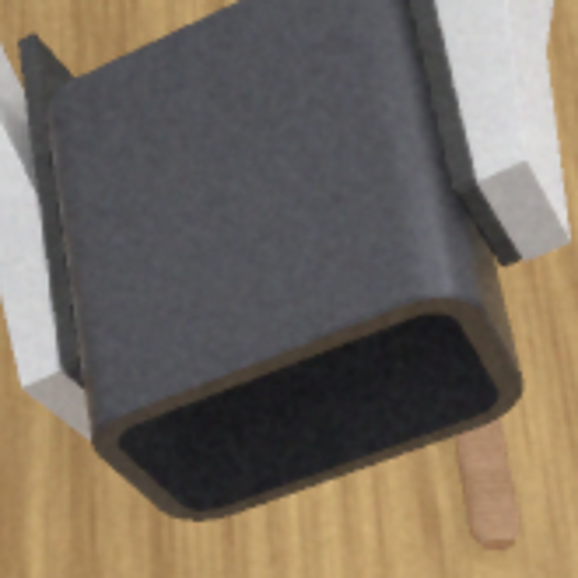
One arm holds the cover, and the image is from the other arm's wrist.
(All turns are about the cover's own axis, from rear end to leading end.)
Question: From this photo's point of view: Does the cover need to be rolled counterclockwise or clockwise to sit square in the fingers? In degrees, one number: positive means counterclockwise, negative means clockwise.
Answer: +3

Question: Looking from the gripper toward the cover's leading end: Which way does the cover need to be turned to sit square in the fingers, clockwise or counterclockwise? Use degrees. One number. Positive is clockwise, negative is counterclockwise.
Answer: +3
